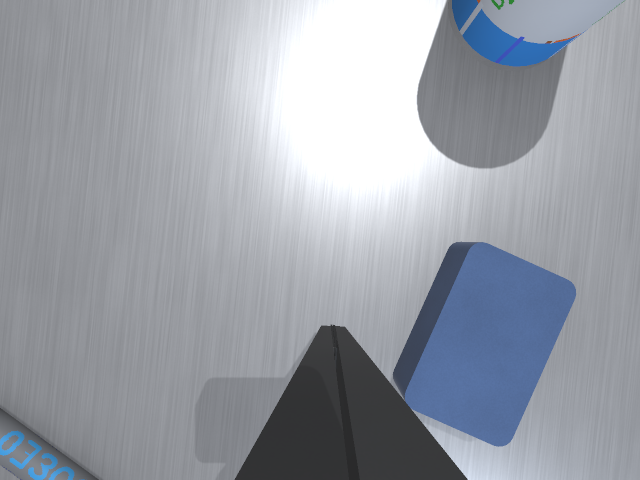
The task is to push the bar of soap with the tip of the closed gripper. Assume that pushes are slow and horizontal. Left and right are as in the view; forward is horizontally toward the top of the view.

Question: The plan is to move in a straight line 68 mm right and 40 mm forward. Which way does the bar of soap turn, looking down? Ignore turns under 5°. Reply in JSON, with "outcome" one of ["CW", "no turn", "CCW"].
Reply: {"outcome": "CW"}

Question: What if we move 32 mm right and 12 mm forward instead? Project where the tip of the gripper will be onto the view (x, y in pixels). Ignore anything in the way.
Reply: (400, 309)

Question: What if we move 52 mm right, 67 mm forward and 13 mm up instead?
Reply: (452, 191)

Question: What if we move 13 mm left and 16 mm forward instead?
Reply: (304, 301)

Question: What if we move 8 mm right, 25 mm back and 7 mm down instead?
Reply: (347, 382)

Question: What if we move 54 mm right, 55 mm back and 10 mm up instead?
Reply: (455, 466)
